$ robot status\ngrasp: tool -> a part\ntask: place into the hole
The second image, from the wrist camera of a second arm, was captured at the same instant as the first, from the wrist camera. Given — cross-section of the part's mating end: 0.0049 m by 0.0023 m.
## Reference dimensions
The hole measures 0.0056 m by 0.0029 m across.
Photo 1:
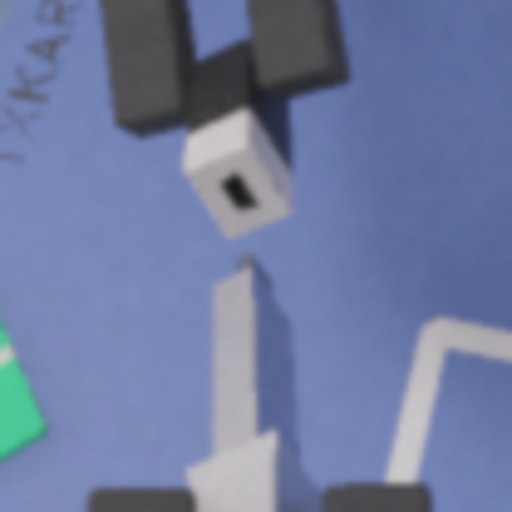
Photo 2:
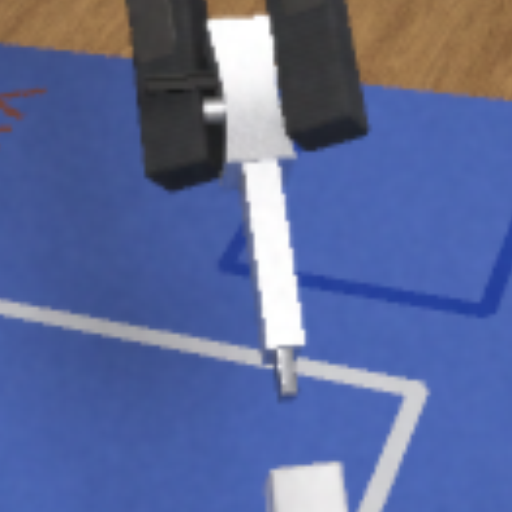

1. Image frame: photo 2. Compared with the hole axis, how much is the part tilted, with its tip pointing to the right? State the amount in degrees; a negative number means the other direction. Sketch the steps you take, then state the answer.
Tip at [288, 397]
50 mm back along its center line: [240, 51]
If it were straight, that would be at [245, 44]
The difference has a component of 5.9 px to the left
At about 7.13 px/mm, that's 5.9 / 7.13 = 0.8 mm
Its rear end leans asin(0.8 / 50) = 1° that way, so its tip points to the right
Final answer: +1
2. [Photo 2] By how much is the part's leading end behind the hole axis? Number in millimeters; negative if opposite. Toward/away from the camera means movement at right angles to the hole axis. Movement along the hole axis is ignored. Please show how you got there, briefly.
Photo 2: tip at [288, 397], hole at [301, 472]
Photo 1: tip at [252, 269], hole at [238, 193]
Let g be the gap along the axis, d the offset away from photo 2's camera, and s the offset to the right in photo 2
s ≈ -0.4 mm
In photo 2 it looks 9.3 mm out along the axis: 0.99 g - 0.14 d = 9.3
In photo 1 it looks 8.1 mm out along the axis: 0.57 g + 0.75 d + 0.34 s = 8.1
Solving: g = 9.9 mm, d = 3.5 mm
Final answer: +3.5
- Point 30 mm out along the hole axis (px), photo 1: [232, 374]
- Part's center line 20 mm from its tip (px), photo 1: [256, 402]
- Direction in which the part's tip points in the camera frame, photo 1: [0.01, -0.44, 0.90]
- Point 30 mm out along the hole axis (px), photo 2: [272, 237]
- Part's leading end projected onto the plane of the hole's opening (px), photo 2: [298, 476]
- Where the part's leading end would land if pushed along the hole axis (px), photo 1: [253, 215]
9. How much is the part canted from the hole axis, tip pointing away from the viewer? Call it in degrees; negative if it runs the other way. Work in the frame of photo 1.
-2
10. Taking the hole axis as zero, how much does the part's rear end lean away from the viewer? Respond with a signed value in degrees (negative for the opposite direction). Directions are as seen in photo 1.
+2
